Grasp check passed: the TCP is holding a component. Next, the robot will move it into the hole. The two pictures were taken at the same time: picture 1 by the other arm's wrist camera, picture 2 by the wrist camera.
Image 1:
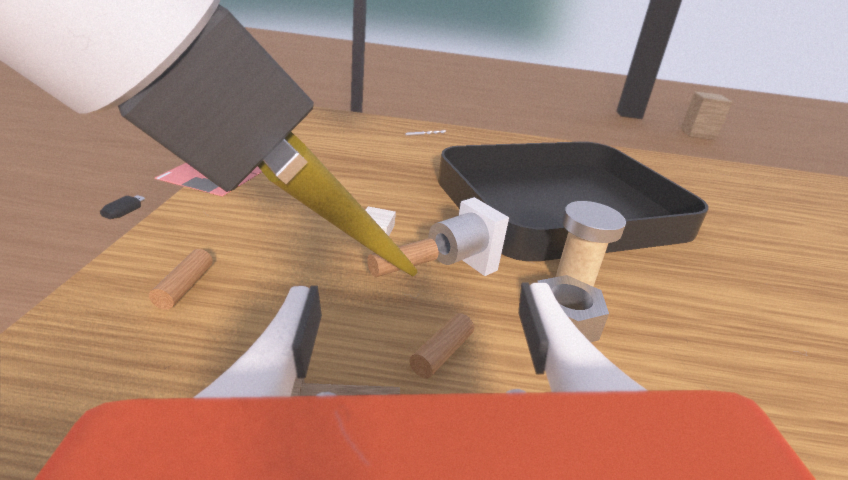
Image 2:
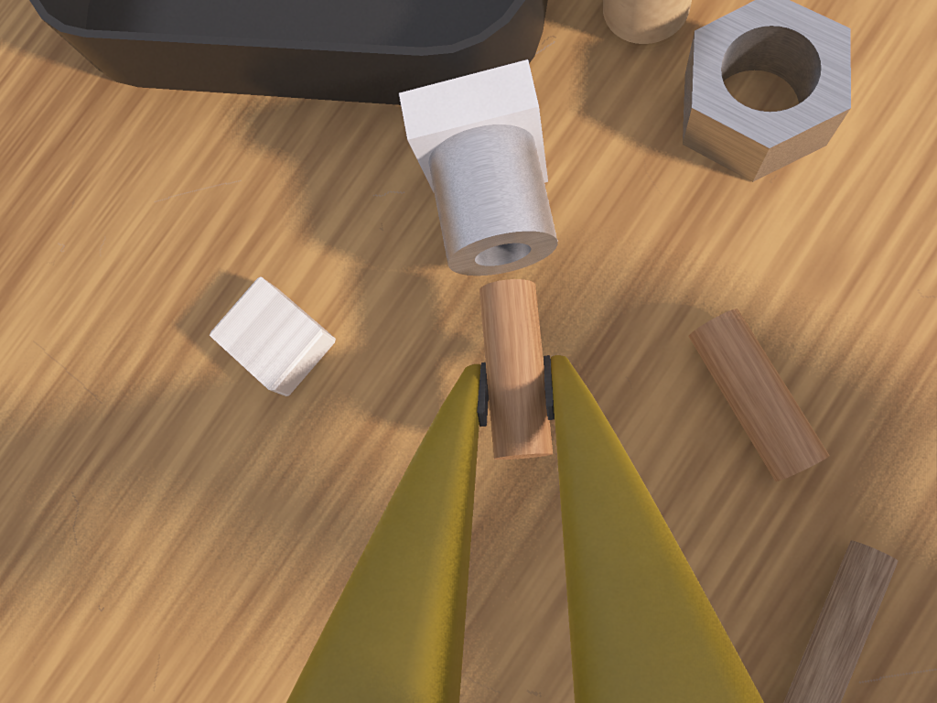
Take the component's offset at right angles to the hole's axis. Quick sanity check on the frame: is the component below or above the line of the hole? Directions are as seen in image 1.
Below
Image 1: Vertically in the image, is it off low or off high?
Low
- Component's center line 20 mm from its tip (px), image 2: (514, 366)
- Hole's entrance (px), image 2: (502, 254)
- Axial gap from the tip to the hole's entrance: 0.0082 m
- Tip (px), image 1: (431, 249)
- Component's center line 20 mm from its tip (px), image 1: (404, 256)
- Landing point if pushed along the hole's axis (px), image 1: (441, 245)
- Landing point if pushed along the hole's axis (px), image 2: (500, 257)
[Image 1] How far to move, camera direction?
1.5 mm toward the camera.
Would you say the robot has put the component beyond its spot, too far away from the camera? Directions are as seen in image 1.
Yes
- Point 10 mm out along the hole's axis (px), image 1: (430, 248)
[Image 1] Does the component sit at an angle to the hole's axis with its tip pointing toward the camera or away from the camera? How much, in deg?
5 deg toward
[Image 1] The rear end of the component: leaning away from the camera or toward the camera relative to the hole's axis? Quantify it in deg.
5 deg away
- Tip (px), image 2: (507, 288)
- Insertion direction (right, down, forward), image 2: [-0.18, -0.96, 0.23]
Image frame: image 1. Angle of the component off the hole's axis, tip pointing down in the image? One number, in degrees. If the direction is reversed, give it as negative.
+4
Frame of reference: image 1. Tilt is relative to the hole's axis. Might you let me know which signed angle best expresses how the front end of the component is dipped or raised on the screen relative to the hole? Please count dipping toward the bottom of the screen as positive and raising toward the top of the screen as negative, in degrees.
+4°
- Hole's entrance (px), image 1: (442, 244)
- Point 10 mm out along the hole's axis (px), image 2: (510, 292)
